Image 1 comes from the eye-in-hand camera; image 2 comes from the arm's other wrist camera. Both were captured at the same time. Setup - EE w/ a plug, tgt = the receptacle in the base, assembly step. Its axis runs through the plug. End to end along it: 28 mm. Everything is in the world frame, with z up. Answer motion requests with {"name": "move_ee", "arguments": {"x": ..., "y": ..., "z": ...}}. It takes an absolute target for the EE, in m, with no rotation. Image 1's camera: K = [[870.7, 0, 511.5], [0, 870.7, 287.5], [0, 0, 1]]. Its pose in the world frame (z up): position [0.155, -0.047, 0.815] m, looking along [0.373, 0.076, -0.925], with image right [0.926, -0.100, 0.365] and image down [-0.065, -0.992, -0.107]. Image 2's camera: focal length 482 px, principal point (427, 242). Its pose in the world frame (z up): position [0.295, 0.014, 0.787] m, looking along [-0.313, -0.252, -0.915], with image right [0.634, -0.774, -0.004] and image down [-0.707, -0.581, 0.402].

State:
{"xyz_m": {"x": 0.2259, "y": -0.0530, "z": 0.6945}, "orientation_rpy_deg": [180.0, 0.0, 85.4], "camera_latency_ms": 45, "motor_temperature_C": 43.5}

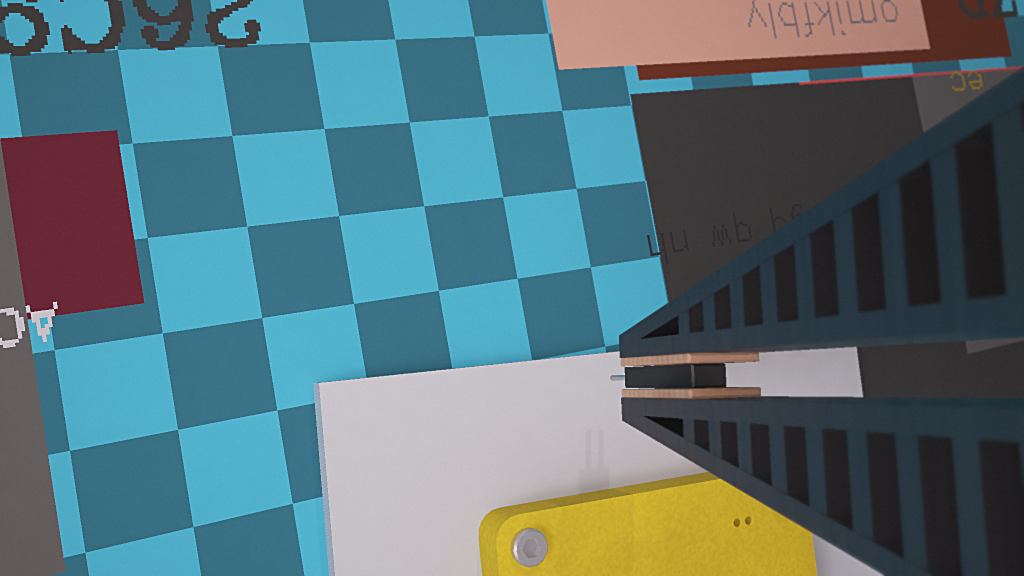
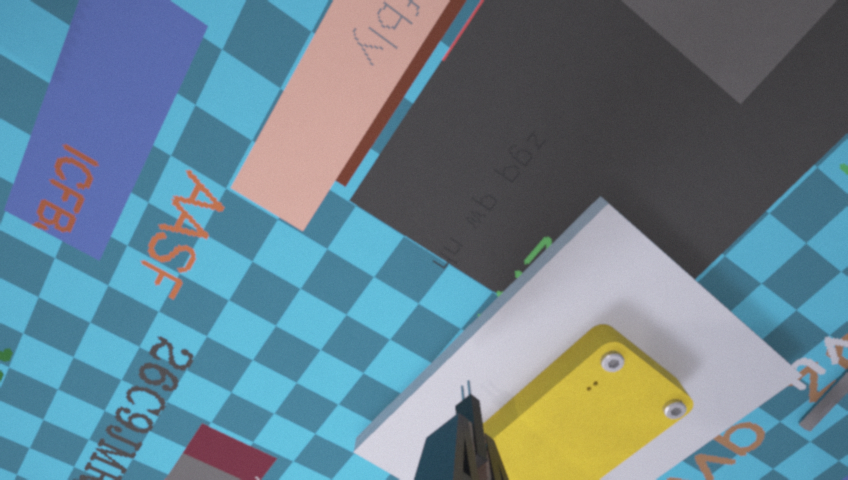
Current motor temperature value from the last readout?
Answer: 43.5 C
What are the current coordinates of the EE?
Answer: {"x": 0.2259, "y": -0.0530, "z": 0.6945}
